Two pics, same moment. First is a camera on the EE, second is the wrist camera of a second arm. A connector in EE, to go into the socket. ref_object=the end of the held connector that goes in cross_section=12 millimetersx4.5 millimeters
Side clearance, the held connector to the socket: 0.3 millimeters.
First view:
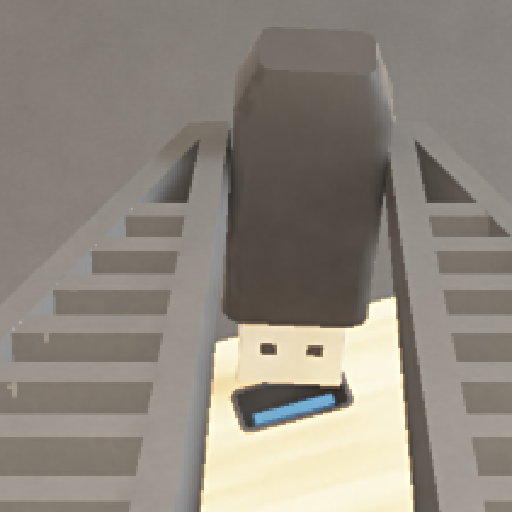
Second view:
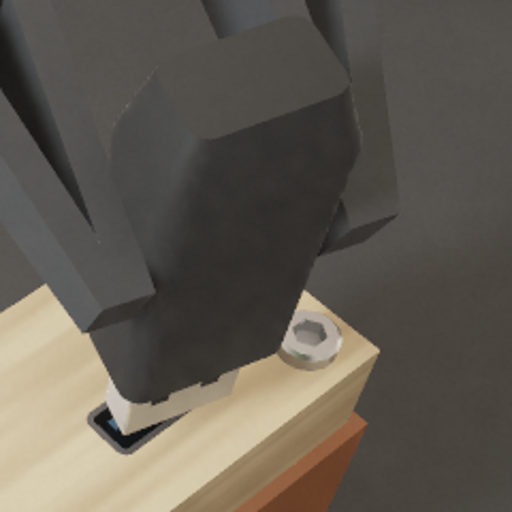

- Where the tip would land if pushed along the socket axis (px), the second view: (164, 414)

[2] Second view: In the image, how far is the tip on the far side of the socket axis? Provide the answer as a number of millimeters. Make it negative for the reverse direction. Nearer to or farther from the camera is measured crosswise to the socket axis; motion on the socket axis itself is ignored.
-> -1.2
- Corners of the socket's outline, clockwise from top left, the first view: (234, 394), (336, 368), (349, 402), (246, 429)
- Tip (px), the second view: (168, 397)

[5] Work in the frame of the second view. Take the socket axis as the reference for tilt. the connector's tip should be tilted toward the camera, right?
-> yes
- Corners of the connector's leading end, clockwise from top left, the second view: (104, 399), (211, 359), (232, 395), (123, 437)
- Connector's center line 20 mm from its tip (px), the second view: (196, 290)
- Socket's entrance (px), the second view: (152, 402)

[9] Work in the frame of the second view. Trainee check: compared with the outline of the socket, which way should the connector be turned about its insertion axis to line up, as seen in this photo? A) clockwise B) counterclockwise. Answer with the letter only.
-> B

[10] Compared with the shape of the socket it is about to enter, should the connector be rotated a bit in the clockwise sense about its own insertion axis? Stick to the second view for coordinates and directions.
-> No
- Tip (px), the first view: (288, 370)
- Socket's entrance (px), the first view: (292, 398)
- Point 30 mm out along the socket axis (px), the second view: (196, 194)
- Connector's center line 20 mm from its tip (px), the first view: (300, 243)
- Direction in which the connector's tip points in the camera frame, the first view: [-0.07, 0.81, 0.58]
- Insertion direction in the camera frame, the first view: [0.00, 0.74, 0.67]
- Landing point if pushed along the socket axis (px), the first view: (288, 385)
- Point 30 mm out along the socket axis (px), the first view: (290, 229)
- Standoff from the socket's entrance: 3.0 mm

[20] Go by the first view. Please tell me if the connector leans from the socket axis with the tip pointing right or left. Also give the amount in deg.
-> 4° left

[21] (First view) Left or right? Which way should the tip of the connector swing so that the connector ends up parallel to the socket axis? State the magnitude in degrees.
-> 4° right
